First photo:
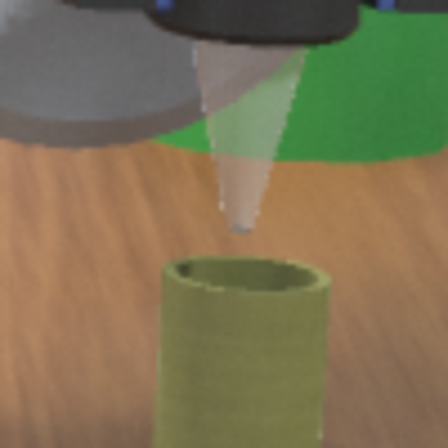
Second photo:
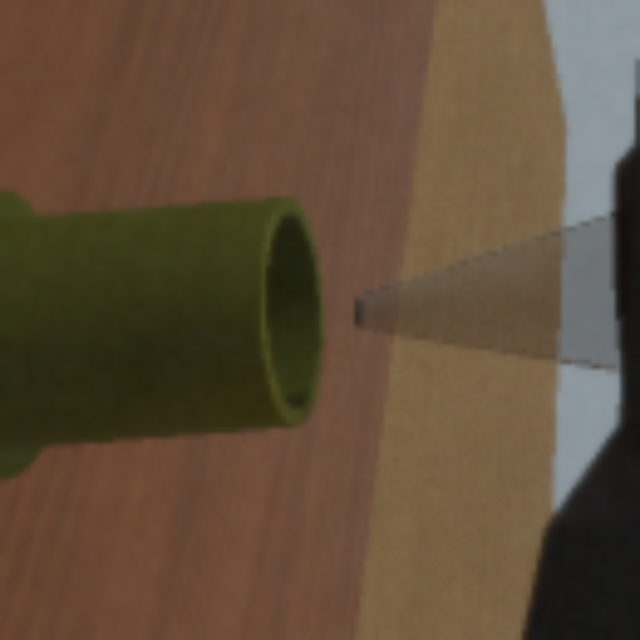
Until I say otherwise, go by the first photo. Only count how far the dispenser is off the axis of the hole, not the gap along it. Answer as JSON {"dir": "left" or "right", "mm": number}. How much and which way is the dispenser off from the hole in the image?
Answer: {"dir": "left", "mm": 1.0}

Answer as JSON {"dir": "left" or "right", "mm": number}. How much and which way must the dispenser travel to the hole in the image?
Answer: {"dir": "right", "mm": 1.0}
